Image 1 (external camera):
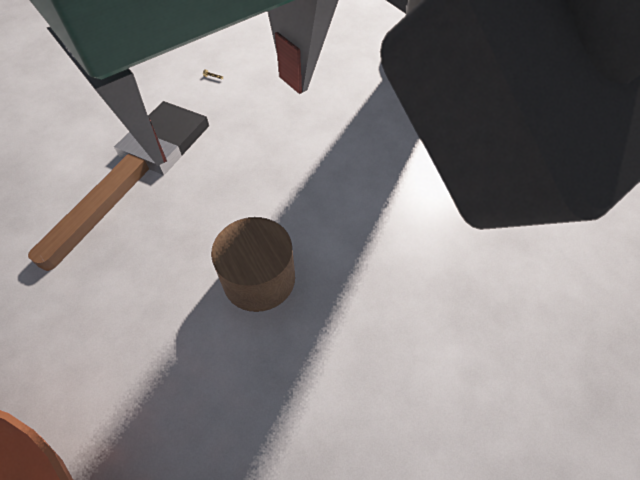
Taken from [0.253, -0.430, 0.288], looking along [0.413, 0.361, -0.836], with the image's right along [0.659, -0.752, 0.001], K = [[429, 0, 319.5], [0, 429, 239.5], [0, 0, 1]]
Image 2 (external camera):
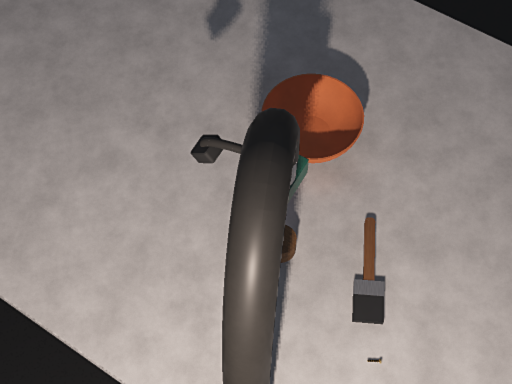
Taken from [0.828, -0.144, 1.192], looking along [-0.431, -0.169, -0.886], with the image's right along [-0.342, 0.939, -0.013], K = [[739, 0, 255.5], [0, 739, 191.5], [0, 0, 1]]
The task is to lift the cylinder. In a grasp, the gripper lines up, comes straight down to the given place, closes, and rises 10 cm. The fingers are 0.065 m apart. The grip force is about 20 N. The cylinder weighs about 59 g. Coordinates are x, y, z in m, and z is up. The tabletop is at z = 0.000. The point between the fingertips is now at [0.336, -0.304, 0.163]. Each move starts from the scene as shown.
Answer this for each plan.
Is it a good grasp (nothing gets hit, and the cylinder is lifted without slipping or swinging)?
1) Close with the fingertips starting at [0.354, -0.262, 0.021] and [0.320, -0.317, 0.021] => Yes
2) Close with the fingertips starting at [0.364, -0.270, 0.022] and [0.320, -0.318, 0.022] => Yes
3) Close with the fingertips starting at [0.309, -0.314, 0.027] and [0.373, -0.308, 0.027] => Yes
